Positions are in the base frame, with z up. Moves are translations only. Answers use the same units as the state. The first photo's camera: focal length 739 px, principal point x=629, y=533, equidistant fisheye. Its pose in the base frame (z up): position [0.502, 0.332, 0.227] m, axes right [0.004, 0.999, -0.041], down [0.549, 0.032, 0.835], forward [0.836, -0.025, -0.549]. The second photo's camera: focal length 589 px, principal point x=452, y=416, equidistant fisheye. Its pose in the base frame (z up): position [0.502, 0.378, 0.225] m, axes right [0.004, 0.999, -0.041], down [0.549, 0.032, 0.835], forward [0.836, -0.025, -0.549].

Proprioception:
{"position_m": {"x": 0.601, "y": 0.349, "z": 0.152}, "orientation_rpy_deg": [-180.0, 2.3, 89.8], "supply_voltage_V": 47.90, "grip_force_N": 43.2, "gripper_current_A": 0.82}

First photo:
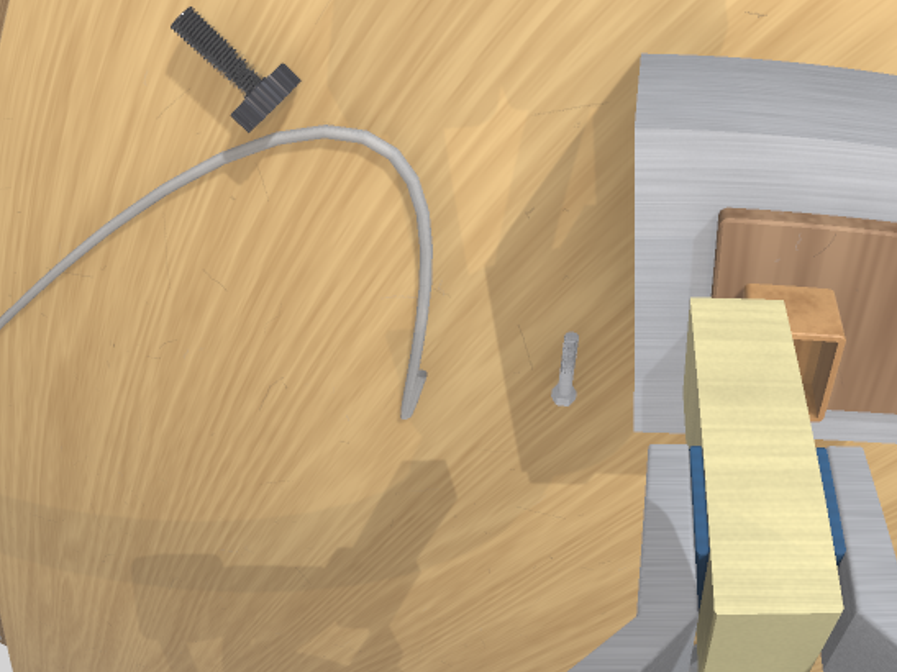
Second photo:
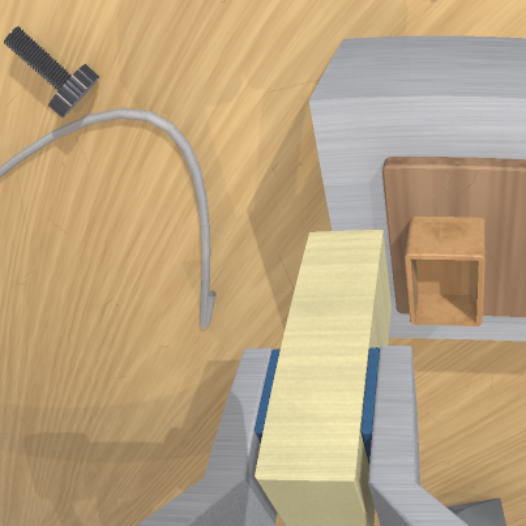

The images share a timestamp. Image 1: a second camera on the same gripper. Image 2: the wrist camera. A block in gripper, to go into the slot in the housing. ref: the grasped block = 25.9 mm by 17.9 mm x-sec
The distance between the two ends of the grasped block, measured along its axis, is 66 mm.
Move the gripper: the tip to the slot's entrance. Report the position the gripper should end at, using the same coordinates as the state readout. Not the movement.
{"x": 0.640, "y": 0.370, "z": 0.121}
